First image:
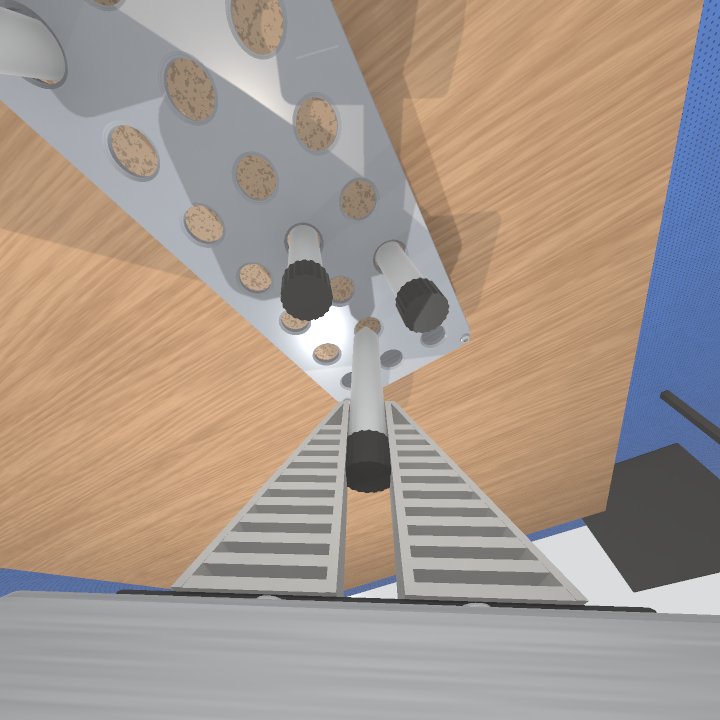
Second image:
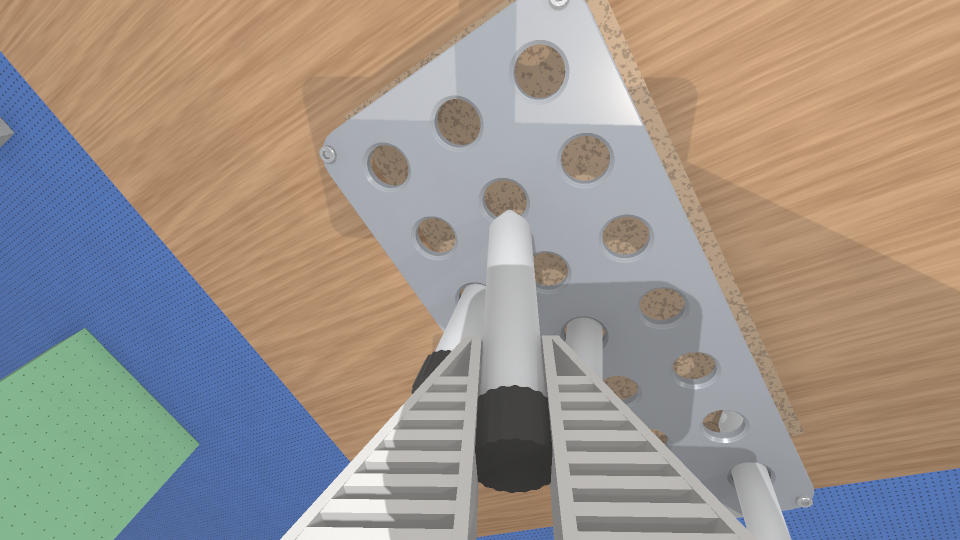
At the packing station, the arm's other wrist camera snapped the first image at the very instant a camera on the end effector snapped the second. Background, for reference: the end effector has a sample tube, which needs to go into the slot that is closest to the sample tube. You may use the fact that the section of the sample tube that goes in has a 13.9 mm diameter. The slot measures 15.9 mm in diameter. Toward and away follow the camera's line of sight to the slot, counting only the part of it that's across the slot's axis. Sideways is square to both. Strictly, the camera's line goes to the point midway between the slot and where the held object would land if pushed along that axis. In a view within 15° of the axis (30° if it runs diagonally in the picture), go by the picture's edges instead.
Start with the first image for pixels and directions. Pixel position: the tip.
[365, 329]

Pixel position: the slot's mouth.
[368, 329]

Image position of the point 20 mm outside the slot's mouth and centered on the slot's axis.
[375, 350]

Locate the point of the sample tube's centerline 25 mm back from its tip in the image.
[366, 352]

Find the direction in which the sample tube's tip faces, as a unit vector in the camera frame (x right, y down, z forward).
[0.04, -0.58, 0.82]

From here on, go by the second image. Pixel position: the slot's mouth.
[503, 203]

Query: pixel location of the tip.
[509, 214]

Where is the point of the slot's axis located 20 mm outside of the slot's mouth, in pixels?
[492, 226]

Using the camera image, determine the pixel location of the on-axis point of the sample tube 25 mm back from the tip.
[510, 253]

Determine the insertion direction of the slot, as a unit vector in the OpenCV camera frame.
[0.21, -0.48, 0.85]

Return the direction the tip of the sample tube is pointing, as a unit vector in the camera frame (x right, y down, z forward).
[0.04, -0.58, 0.82]

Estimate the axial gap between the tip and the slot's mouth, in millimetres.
3.1

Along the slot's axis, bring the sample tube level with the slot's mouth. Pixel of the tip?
[510, 210]

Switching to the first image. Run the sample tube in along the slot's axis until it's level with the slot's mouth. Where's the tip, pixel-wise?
[364, 326]

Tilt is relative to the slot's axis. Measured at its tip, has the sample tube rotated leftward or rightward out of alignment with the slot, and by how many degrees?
Rightward, 8°

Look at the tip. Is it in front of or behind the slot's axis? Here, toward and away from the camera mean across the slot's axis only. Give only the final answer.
In front

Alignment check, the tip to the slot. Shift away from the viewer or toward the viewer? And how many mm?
3.3 mm away

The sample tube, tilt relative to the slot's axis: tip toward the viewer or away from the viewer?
Away

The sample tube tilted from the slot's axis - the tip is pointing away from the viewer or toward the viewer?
Away

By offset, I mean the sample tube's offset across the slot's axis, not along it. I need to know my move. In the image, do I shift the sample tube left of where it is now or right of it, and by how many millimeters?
Right of it, 1.7 mm

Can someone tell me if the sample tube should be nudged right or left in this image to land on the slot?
It should be nudged right.

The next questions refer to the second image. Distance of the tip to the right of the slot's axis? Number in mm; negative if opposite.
3.4

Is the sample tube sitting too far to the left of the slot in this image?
No
